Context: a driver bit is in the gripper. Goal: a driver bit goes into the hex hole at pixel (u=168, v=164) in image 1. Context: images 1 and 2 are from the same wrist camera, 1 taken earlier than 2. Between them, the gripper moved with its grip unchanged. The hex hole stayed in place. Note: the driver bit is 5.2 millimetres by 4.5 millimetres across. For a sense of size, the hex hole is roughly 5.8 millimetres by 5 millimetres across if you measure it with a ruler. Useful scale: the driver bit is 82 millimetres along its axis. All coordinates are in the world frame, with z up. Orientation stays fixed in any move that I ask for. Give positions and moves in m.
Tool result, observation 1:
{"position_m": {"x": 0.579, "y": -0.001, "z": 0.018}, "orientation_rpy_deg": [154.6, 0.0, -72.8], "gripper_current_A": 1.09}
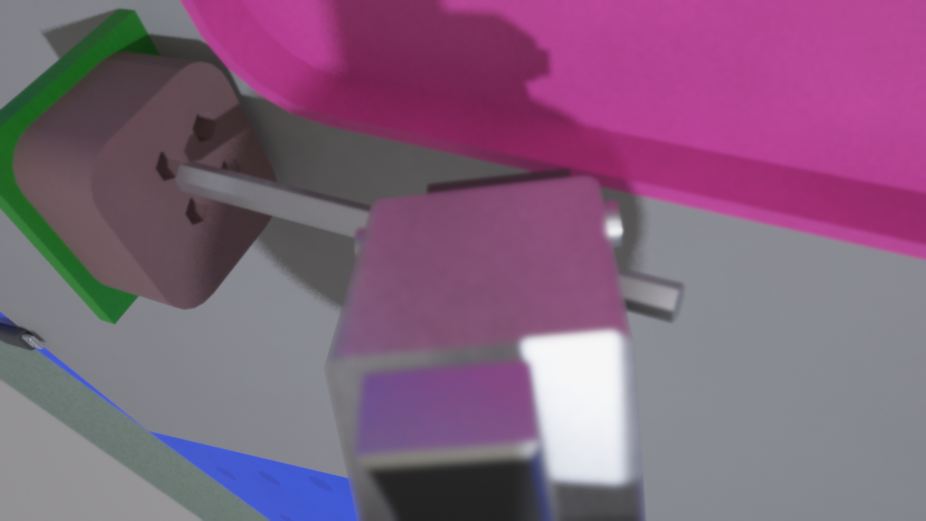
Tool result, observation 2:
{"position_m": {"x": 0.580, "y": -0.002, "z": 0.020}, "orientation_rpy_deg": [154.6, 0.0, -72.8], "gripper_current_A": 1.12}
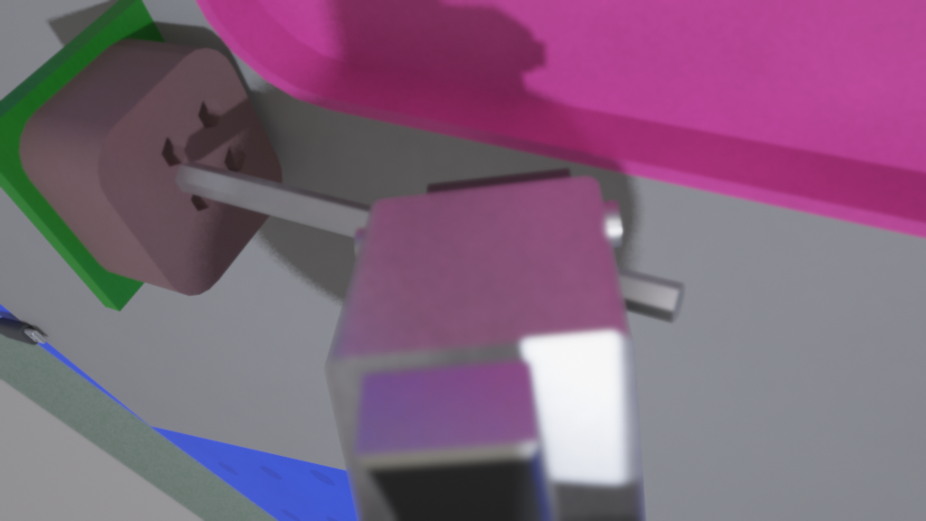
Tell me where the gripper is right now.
{"x": 0.580, "y": -0.002, "z": 0.020}

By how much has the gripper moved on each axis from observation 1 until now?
{"x": 0.001, "y": -0.001, "z": 0.002}
